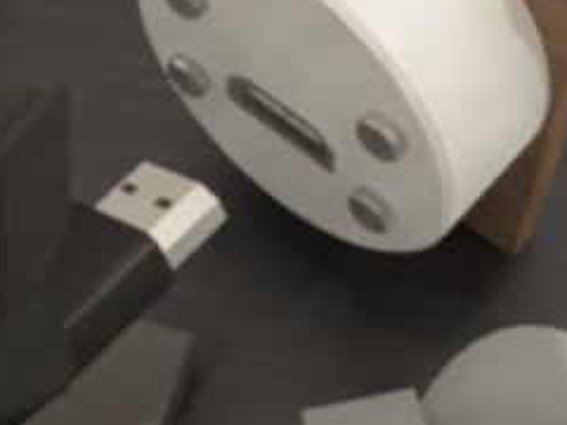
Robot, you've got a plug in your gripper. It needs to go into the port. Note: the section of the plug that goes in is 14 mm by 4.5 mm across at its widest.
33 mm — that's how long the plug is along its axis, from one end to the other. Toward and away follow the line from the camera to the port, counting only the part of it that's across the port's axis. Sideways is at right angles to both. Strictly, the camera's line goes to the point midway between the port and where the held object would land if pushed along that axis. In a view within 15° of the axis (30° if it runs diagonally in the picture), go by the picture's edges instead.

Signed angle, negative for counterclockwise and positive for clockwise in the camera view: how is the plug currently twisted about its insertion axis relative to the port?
-28°
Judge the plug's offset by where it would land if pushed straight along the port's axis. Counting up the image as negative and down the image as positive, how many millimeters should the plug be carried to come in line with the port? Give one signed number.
+2 mm
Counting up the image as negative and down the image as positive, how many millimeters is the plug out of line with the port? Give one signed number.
-2 mm
